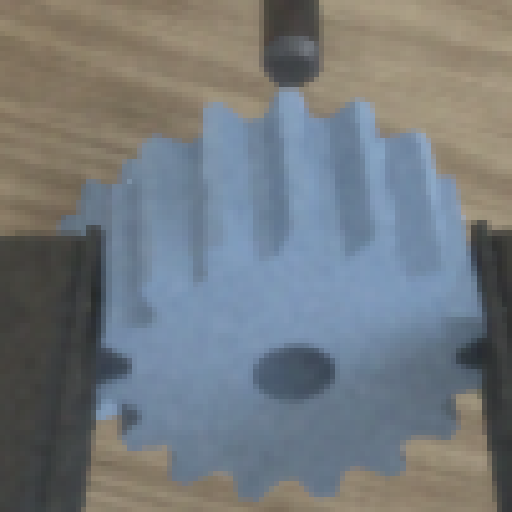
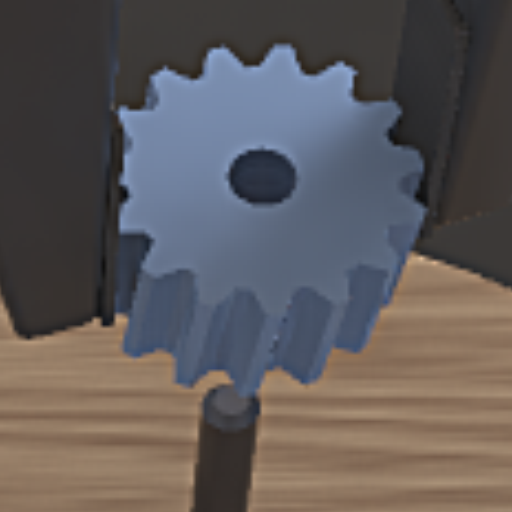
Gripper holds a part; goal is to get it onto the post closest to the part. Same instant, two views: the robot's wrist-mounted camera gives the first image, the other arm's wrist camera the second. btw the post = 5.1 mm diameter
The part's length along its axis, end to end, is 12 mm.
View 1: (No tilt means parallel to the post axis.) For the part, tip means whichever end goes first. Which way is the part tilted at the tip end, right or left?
Left
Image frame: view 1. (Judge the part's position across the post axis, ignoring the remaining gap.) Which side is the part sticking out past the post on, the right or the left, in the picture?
left
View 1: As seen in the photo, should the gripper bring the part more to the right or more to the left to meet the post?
It should bring it more to the right.
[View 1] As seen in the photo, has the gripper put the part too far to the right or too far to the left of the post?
It has put it too far to the left.
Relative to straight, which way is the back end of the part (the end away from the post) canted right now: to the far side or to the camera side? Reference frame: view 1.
Far side
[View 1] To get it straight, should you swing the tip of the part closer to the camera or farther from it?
farther
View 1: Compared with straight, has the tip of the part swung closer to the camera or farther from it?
closer
